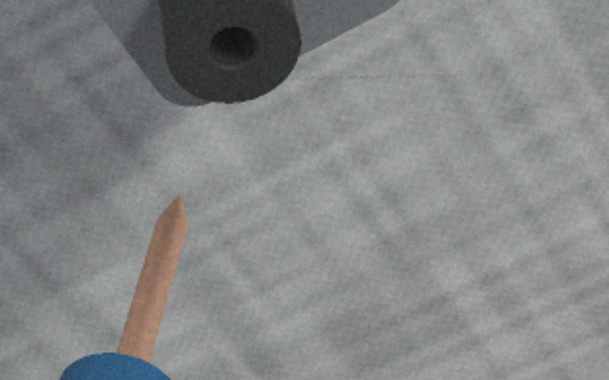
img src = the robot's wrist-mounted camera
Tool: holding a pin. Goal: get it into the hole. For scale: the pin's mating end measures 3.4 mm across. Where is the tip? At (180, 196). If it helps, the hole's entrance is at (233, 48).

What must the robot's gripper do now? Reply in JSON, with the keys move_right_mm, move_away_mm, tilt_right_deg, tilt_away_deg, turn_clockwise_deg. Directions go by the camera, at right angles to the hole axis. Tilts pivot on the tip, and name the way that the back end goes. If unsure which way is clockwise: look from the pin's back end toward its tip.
{"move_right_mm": 8.0, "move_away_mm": -11.1, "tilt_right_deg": 14, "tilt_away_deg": 4, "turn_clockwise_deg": 0}

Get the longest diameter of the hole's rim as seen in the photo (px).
47 px

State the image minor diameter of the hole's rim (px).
38 px

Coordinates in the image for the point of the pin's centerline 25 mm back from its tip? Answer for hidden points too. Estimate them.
(135, 350)

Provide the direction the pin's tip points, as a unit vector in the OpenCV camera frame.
[0.26, -0.59, 0.77]

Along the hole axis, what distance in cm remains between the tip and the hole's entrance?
1.0 cm

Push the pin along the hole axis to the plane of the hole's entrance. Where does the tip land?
(173, 140)

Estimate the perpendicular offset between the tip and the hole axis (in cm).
1.4 cm
